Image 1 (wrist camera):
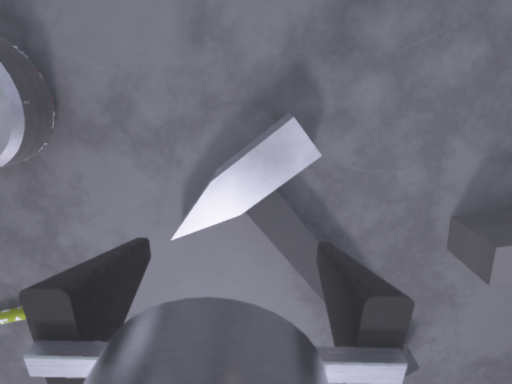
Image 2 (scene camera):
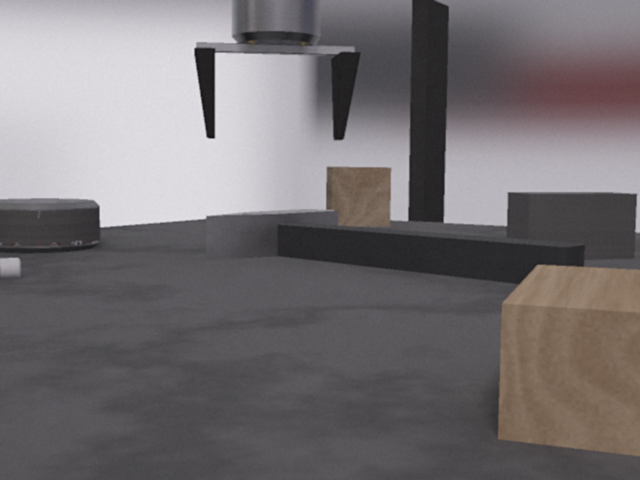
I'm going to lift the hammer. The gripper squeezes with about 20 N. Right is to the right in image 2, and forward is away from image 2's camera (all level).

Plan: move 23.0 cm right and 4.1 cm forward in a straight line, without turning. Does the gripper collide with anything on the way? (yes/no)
no
